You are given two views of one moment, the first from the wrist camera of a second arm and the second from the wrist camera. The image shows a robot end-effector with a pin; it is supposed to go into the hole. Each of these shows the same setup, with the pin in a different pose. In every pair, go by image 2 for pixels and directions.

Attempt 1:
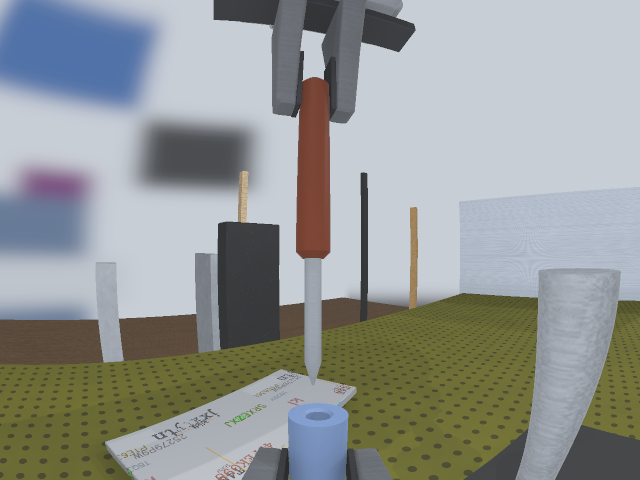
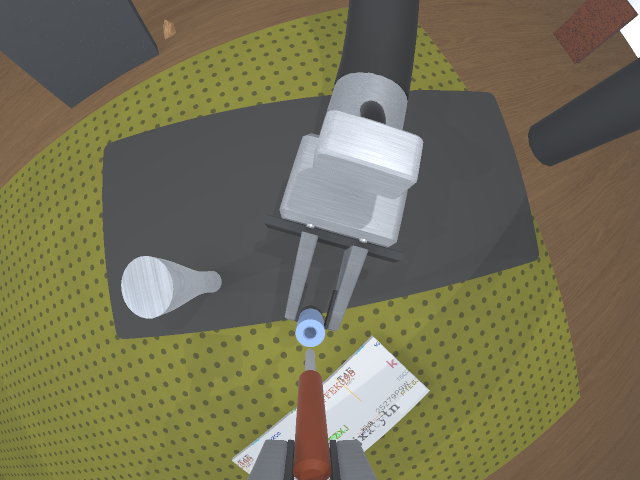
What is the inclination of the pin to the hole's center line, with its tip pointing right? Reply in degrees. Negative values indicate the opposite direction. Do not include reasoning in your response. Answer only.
-1
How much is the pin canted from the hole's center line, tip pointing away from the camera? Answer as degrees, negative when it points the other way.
0
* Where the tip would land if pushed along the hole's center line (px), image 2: (310, 344)

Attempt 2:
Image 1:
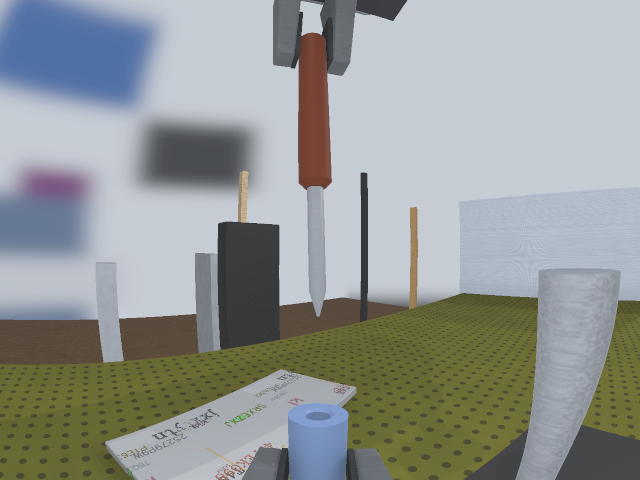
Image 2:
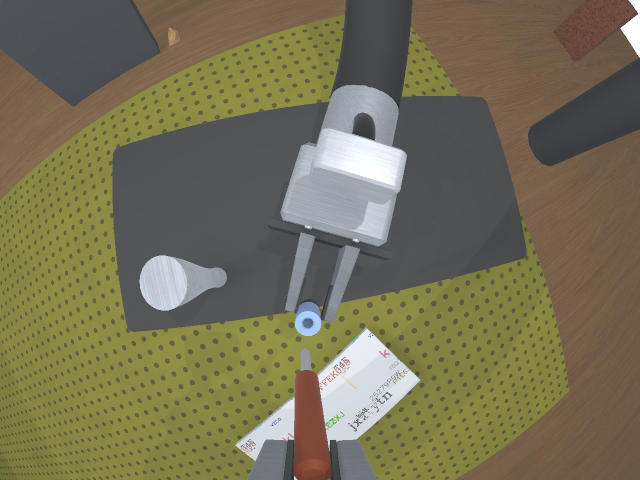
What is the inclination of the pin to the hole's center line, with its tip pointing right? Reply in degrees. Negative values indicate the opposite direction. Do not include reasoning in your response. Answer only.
-2
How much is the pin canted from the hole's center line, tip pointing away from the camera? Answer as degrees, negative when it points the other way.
+1
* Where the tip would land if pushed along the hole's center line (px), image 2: (305, 333)

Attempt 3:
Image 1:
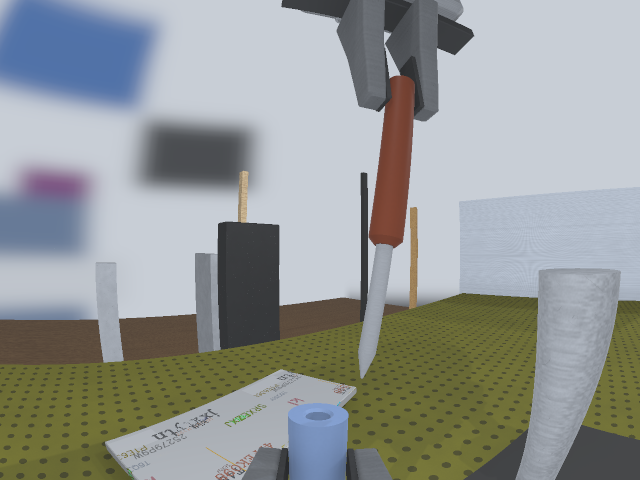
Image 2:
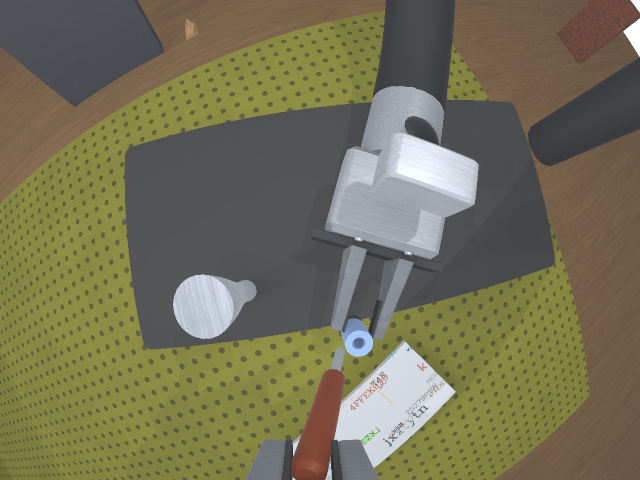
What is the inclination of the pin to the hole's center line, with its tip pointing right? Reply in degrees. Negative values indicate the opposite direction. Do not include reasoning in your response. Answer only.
+10
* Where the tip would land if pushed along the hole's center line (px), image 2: (339, 340)

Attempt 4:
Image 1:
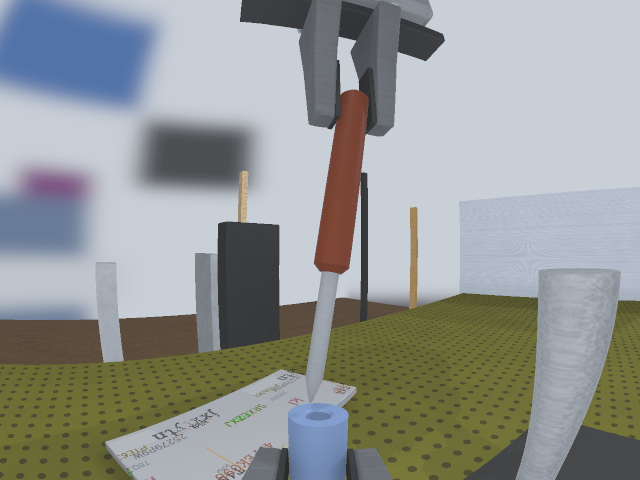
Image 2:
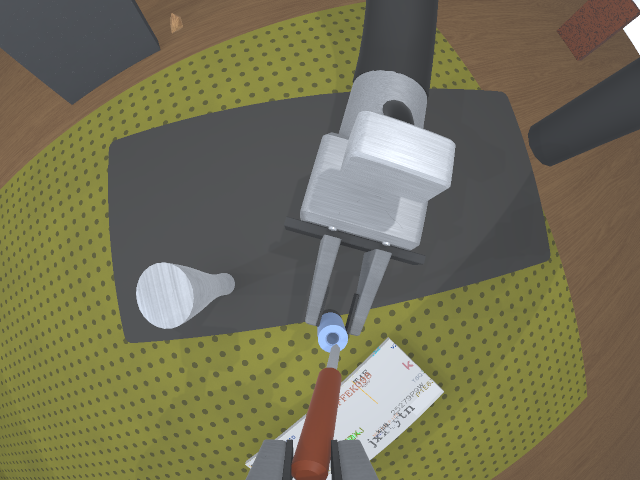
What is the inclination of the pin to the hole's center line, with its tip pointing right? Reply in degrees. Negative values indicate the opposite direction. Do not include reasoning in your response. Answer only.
+9
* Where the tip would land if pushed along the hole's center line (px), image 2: (336, 342)

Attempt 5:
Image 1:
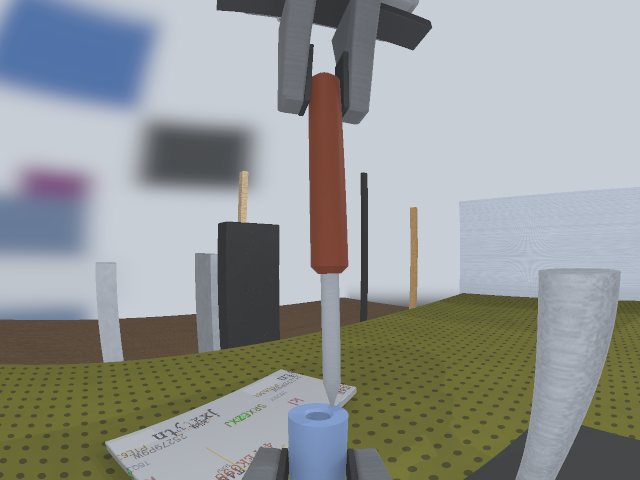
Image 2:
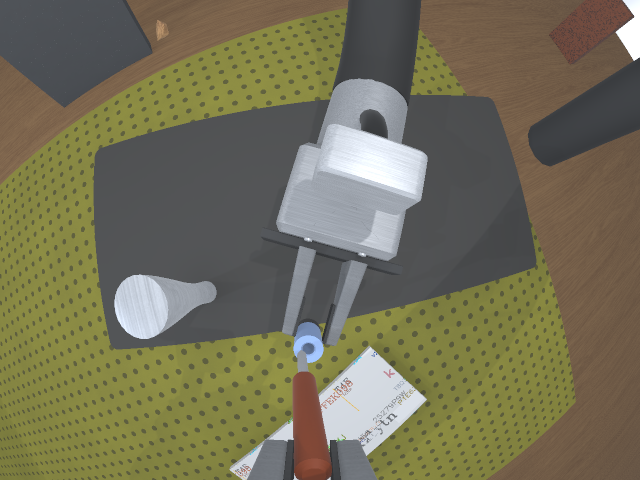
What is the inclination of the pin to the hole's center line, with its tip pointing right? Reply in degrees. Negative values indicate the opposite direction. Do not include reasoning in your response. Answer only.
-2
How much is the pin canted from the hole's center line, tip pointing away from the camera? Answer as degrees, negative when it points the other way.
+1
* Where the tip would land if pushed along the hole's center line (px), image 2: (301, 349)

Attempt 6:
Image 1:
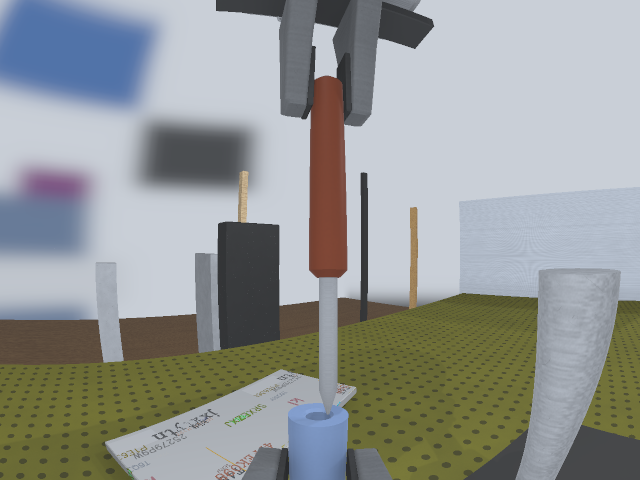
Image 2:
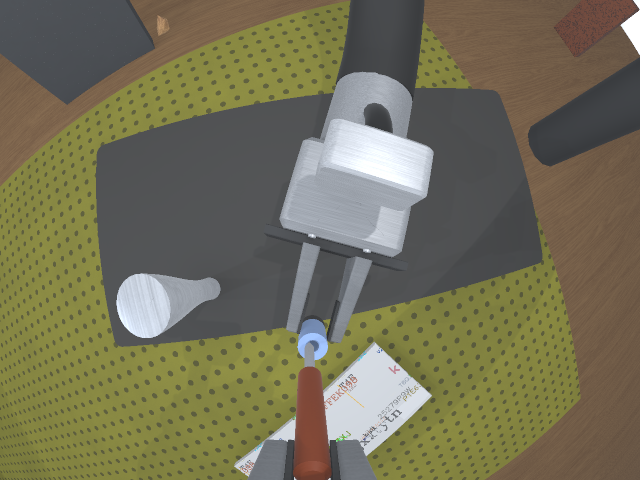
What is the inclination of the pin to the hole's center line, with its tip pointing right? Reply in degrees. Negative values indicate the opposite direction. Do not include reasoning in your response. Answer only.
0
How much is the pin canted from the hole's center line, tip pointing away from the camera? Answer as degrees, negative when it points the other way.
-1
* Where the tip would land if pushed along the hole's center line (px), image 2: (309, 342)
